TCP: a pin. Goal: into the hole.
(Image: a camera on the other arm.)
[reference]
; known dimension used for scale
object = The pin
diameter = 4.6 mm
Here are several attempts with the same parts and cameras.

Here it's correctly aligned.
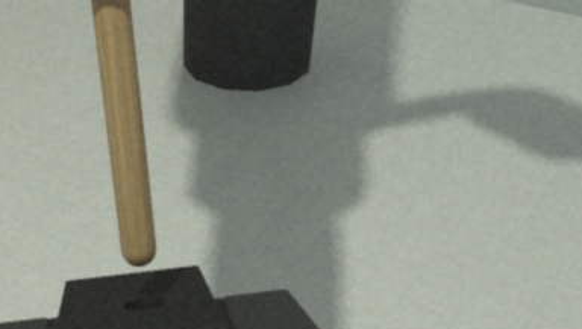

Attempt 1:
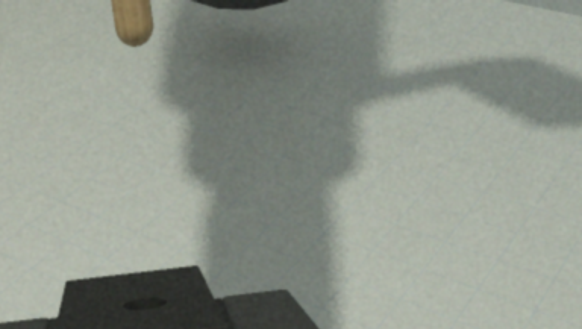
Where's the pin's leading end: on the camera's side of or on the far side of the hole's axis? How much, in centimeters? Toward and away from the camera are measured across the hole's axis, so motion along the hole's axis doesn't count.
far side, 0.04 cm

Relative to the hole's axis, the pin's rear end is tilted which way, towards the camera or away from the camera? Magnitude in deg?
towards, 3.2°

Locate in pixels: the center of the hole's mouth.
(144, 303)

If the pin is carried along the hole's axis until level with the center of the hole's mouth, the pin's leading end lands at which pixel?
(163, 301)

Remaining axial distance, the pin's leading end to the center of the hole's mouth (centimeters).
3.14 cm

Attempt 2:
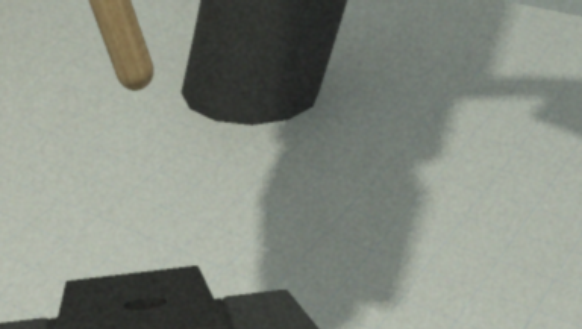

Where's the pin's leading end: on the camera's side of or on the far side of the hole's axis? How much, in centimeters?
camera's side, 0.02 cm

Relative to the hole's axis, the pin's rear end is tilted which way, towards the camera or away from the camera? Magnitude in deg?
towards, 9.9°

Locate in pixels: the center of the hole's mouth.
(144, 303)

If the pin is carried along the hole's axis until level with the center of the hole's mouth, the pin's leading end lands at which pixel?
(163, 302)

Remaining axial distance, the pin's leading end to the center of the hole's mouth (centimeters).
2.66 cm

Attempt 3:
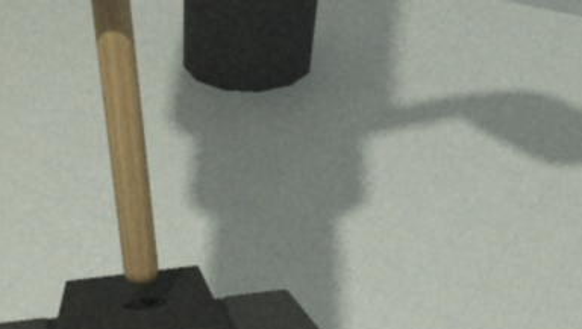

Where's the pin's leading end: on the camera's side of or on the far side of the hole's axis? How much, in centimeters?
far side, 0.03 cm

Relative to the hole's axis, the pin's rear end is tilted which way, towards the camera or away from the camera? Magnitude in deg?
towards, 0.1°

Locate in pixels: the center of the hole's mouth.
(144, 303)

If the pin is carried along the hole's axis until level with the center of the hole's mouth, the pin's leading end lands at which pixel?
(144, 303)

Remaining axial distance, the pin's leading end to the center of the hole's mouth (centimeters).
0.24 cm

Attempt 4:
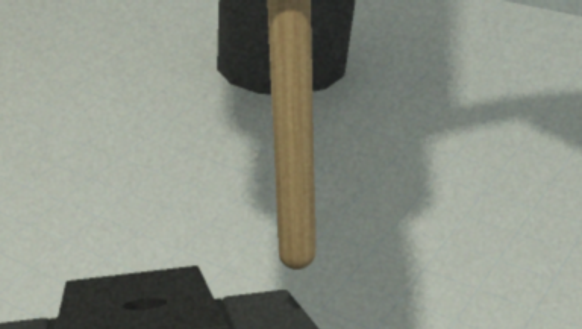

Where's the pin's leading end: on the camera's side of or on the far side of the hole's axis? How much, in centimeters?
camera's side, 0.28 cm

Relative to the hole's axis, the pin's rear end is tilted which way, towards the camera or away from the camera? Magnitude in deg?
towards, 4.5°

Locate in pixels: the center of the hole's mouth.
(144, 303)

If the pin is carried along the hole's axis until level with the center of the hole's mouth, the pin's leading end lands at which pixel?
(299, 295)

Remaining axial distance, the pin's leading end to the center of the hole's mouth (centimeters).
0.34 cm

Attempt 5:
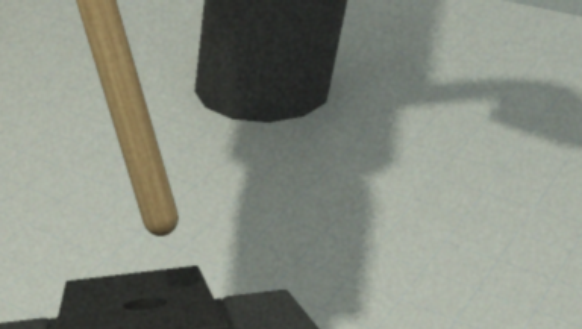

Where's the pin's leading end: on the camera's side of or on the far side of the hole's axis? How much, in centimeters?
camera's side, 0.10 cm

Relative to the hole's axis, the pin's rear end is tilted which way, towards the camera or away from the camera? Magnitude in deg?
away, 3.2°

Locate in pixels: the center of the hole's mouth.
(144, 303)

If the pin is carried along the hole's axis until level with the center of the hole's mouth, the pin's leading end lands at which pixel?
(172, 302)

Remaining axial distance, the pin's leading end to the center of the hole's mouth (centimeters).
0.88 cm

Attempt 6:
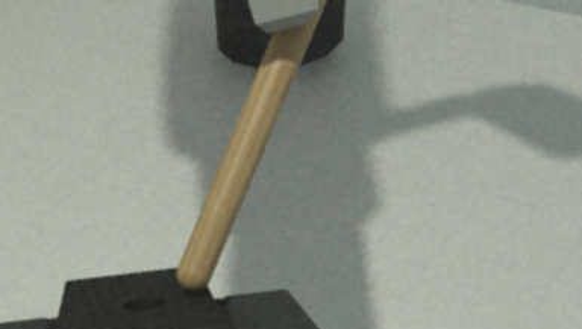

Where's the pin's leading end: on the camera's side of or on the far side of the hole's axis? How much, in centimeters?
0.00 cm

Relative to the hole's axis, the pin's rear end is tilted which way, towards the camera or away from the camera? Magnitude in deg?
away, 12.3°

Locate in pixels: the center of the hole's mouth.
(144, 303)

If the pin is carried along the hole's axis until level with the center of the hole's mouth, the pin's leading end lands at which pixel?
(188, 299)

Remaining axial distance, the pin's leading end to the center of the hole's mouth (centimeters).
0.13 cm

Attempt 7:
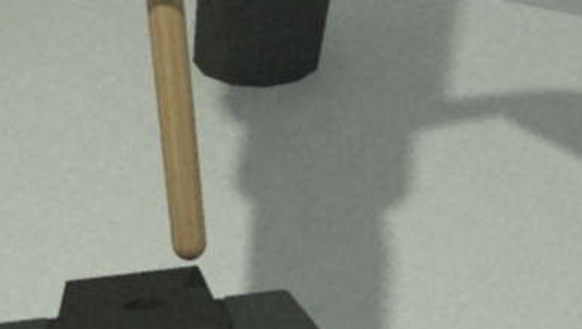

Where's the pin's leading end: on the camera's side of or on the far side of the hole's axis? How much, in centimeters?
far side, 0.28 cm

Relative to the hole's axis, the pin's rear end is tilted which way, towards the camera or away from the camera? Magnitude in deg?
away, 1.8°

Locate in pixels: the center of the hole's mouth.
(144, 303)

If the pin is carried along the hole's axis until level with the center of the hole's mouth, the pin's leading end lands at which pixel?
(194, 293)

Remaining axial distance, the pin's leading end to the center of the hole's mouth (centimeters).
0.45 cm
